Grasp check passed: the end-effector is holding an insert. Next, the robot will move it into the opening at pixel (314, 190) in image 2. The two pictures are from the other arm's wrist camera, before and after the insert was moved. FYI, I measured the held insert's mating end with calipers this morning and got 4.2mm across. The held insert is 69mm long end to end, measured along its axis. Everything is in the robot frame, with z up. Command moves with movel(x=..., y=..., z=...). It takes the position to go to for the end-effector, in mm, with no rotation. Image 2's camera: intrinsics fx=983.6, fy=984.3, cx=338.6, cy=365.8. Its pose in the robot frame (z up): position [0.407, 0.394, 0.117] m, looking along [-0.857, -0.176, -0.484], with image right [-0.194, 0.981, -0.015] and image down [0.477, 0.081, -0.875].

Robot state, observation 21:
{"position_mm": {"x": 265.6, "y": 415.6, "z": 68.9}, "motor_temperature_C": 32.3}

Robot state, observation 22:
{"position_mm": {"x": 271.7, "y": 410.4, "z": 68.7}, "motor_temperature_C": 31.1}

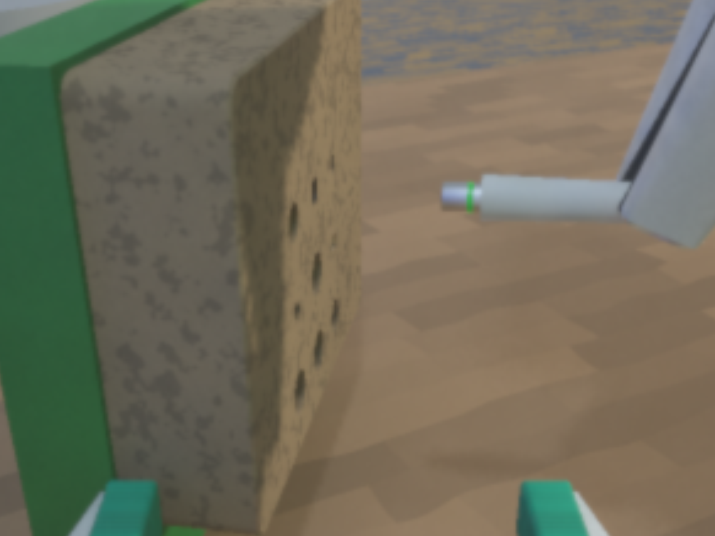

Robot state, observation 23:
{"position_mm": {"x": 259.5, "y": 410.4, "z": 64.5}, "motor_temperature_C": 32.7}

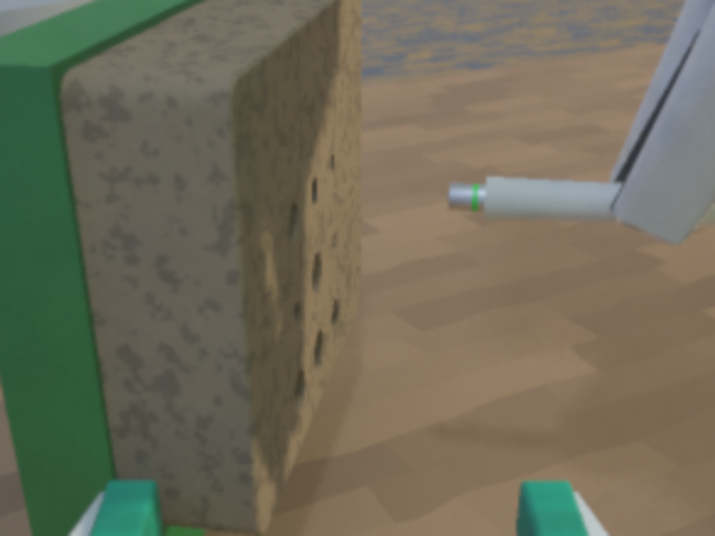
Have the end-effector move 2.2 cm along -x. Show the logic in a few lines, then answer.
Now at {"x": 259.5, "y": 410.4, "z": 64.5}
Move by {"x": -22.0, "y": 0.0, "z": 0.0}
x: 259.5 - 22.0 = 237.5
y: 410.4 + 0.0 = 410.4
z: 64.5 + 0.0 = 64.5
Final answer: movel(x=237.5, y=410.4, z=64.5)
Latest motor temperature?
32.7 C
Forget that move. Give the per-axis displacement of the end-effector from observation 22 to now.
{"x": -12.2, "y": 0.0, "z": -4.2}
